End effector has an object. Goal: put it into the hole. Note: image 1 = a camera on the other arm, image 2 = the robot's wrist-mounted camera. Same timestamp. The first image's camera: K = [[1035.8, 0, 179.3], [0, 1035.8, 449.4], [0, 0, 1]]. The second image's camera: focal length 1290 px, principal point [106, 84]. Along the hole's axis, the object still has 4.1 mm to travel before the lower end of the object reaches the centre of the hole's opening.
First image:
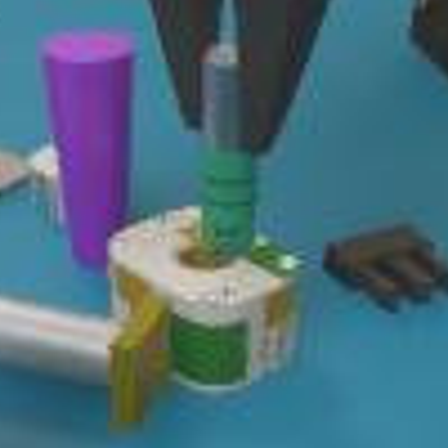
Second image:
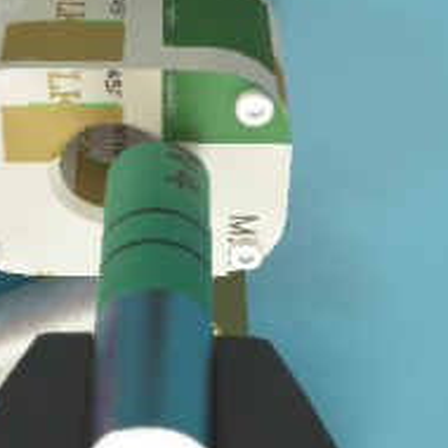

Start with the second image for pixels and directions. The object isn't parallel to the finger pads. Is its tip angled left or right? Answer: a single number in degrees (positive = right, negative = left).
0
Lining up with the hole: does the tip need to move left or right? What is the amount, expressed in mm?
left, 6.3 mm
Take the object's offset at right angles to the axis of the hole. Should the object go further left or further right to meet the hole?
left
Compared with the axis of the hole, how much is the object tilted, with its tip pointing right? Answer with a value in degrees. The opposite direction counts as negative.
0
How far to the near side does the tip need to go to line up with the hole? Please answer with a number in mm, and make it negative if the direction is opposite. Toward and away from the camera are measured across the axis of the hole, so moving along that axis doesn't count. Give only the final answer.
-2.5
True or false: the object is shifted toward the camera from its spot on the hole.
True
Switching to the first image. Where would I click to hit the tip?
[227, 245]
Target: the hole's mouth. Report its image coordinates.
[204, 253]
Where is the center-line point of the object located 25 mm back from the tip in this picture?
[230, 155]
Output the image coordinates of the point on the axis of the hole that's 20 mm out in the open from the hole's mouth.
[205, 184]
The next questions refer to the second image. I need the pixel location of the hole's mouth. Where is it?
[113, 174]
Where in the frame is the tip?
[158, 181]
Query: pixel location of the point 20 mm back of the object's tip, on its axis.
[155, 280]
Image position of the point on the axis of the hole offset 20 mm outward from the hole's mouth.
[107, 271]
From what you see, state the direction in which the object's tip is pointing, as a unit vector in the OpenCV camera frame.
[0.05, -0.56, 0.83]
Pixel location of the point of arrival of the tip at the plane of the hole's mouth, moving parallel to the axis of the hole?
[158, 162]
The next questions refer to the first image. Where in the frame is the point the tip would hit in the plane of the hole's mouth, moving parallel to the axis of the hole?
[227, 259]
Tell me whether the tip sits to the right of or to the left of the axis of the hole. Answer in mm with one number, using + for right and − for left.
6.0
